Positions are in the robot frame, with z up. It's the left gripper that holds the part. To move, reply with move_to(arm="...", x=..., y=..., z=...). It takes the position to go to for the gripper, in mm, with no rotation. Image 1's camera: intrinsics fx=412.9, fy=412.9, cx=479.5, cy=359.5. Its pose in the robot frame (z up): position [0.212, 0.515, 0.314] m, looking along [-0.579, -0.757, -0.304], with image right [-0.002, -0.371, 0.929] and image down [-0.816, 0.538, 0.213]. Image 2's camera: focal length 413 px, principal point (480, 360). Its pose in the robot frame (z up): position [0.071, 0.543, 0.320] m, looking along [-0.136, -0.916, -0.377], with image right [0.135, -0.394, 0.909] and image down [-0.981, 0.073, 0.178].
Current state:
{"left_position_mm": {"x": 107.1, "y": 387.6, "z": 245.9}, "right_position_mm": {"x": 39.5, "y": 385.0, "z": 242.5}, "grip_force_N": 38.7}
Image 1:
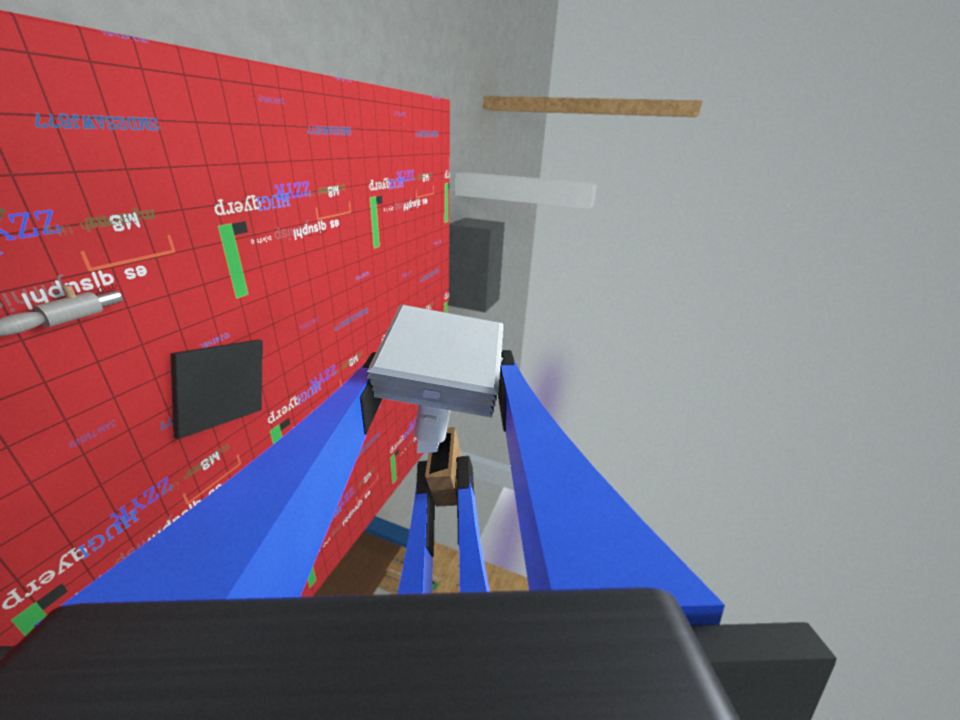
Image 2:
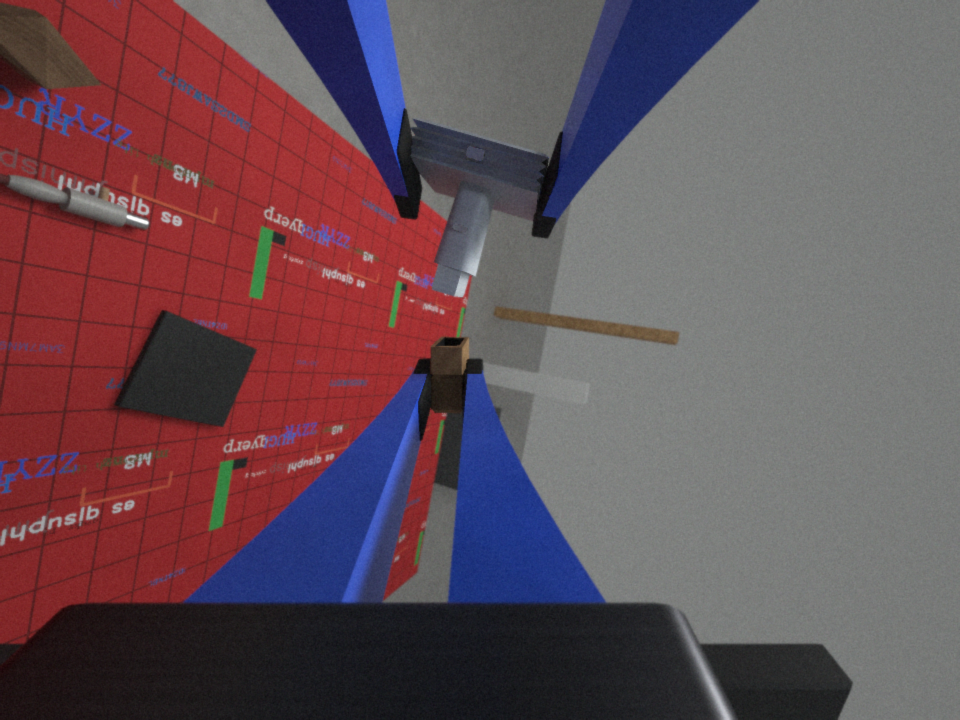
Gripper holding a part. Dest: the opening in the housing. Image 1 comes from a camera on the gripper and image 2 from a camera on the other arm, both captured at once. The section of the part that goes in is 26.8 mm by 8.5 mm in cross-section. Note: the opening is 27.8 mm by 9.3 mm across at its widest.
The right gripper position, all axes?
{"x": 39.5, "y": 385.0, "z": 242.5}
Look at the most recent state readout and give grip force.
38.7 N
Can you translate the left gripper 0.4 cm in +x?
move_to(arm="left", x=111.1, y=387.6, z=245.9)
